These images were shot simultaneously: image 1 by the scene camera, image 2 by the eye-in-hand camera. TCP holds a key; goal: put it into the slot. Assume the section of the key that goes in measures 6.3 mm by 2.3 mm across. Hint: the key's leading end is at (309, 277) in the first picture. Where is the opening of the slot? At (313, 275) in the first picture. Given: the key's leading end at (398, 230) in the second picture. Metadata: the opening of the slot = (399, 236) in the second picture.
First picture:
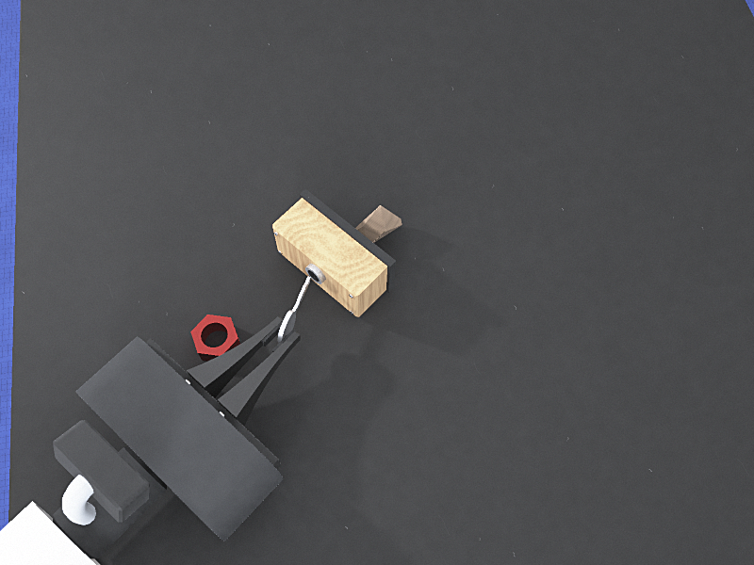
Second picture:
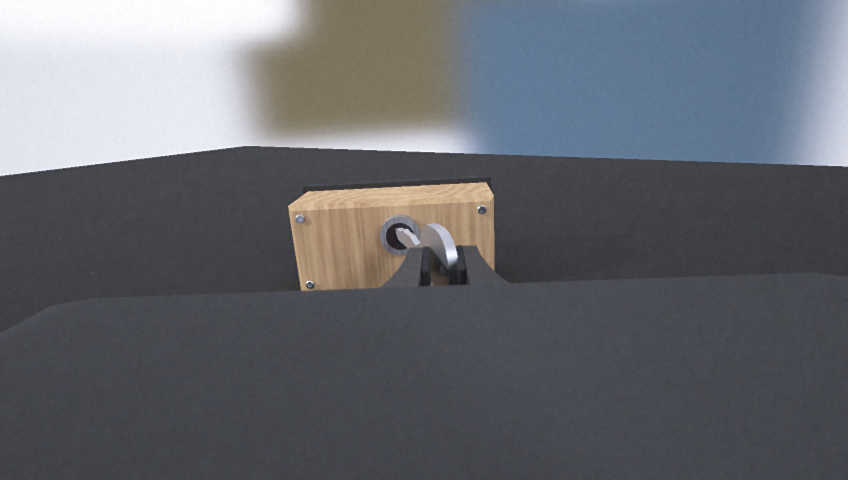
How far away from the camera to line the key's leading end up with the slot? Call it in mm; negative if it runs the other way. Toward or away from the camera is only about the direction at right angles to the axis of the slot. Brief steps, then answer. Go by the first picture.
The first picture: tip at (309, 277), slot at (313, 275)
The second picture: tip at (398, 230), slot at (399, 236)
Let g be the gap along the axis, d the offset away from the first picture's camera, and s the offset downward in the first picture
s ≈ -1.4 mm
In the first picture it looks 3.0 mm out along the axis: 0.96 g + 0.28 d = 3.0
In the second picture it looks -2.4 mm out along the axis: 0.3 g + 0.95 d + 0.04 s = -2.4
Solving: g = 4.2 mm, d = -3.8 mm
Answer: 3.8
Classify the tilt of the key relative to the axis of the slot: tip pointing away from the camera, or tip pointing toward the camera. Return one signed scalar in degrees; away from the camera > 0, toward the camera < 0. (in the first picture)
8
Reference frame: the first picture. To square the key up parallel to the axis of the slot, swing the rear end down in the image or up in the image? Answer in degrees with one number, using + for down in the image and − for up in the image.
-21
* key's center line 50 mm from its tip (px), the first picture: (284, 334)
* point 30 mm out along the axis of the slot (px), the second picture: (393, 260)
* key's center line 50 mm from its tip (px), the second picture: (444, 268)
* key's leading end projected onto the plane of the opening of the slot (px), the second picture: (399, 227)
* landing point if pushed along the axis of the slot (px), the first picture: (313, 273)
